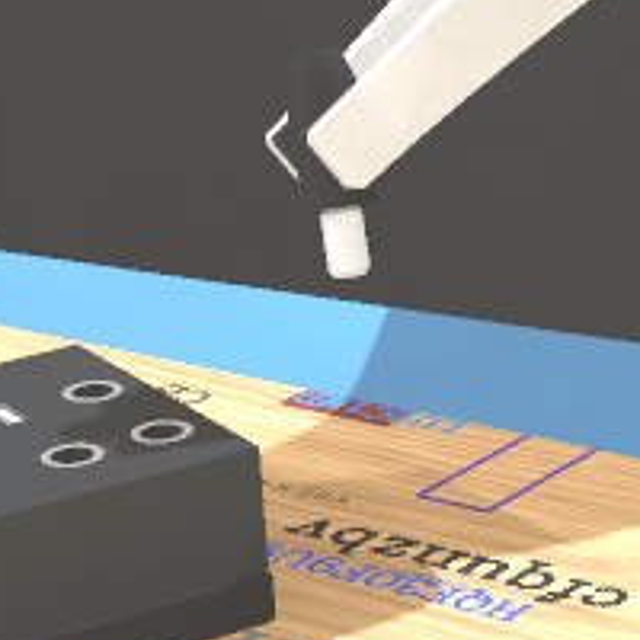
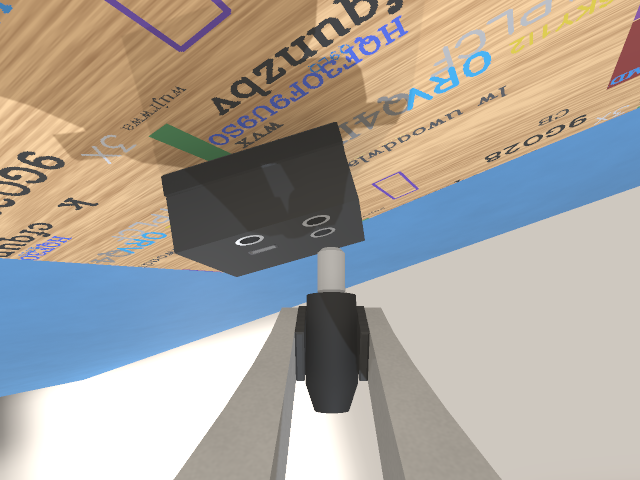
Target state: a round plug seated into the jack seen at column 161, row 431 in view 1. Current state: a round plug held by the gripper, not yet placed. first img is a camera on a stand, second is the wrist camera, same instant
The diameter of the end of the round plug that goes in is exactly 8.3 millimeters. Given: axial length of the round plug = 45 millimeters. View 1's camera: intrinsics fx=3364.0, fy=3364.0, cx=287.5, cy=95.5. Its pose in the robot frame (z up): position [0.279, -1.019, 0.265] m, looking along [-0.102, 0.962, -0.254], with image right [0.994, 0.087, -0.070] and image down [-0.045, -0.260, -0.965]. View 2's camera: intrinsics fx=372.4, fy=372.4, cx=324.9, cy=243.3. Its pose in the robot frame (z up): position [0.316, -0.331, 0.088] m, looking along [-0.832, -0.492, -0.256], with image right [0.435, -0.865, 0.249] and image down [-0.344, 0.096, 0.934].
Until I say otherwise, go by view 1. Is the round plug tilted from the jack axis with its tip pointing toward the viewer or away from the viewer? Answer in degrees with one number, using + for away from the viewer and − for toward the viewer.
-14
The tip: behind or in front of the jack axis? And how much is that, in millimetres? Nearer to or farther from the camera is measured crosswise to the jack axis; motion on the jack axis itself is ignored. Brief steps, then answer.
View 1: tip at [350, 276], jack at [161, 431]
View 2: tip at [331, 249], jack at [316, 220]
Let g be the gap along the axis, d the offset away from view 1's camera, and s the offset to the right in view 1
s ≈ 39.3 mm
In view 1 it looks 27.2 mm out along the axis: 0.94 g + 0.35 d - 0.01 s = 27.2
In view 2 it looks 2.1 mm across the axis (right is positive): -0.92 d + 0.39 s = 2.1
Solving: g = 24.0 mm, d = 14.4 mm
Final answer: 14.4 mm behind
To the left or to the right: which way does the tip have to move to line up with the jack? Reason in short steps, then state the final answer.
Tip at [350, 276], jack at [161, 431]
Gap along the axis ≈ 24.1 mm
Pushed straight in, it lands at [358, 391]
Its miss has a component of 199.4 px to the right
Scale that way ≈ 5.07 px/mm
Offset = 199.4 / 5.07 = 39.3 mm
Final answer: left
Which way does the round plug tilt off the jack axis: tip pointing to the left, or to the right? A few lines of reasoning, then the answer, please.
Tip at [350, 276]
30 mm back along its center line: [327, 126]
If it were straight, that would be at [340, 130]
The difference has a component of 12.3 px to the left
At about 5.09 px/mm, that's 12.3 / 5.09 = 2.4 mm
Its tail end leans asin(2.4 / 30) = 5° that way, so its tip points to the right
Final answer: right
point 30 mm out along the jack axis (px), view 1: [149, 285]
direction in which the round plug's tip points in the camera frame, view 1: [0.16, 0.99, 0.02]
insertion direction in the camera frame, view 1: [0.07, 0.96, 0.25]
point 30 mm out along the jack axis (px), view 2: [334, 288]
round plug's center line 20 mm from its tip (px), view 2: [331, 316]
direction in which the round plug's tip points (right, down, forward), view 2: [0.00, -0.96, 0.27]
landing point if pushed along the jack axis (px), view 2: [312, 178]
